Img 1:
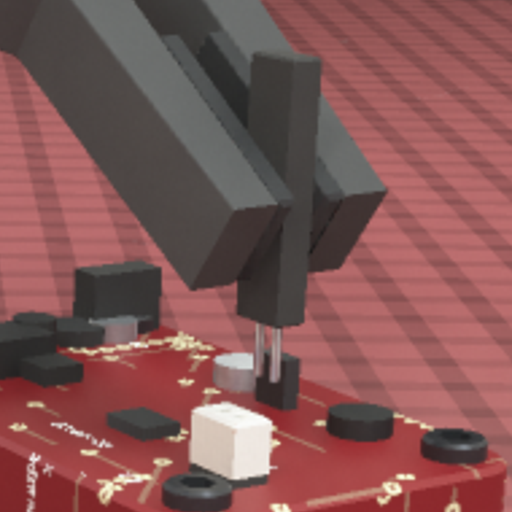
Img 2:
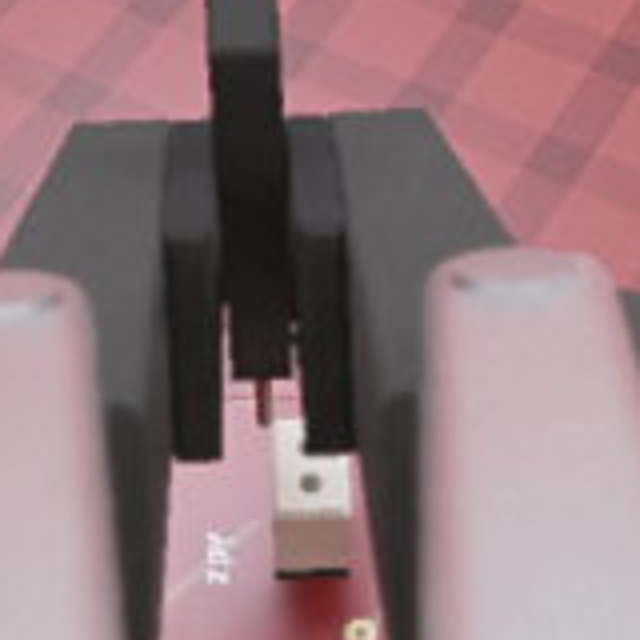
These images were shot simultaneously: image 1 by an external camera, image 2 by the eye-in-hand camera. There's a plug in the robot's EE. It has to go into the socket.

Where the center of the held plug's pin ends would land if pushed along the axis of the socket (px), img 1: x=263, y=414
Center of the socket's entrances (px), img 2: x=310, y=464
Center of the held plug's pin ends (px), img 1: x=265, y=377
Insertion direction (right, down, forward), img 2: [0.01, 0.66, 0.75]
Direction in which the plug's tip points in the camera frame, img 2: [0.02, 0.66, 0.75]
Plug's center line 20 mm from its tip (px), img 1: x=279, y=175
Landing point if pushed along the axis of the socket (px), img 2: x=266, y=440
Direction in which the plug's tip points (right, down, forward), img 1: [-0.03, 0.95, 0.31]
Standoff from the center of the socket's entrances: 3.7 mm
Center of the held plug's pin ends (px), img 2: x=264, y=402
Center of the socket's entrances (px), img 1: x=232, y=412
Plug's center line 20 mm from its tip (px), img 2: x=251, y=169

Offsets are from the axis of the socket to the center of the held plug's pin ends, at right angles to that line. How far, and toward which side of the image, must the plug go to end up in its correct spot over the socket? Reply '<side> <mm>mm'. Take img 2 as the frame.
right 2.5mm

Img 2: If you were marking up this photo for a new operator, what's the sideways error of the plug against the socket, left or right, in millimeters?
Left, 2.5 mm
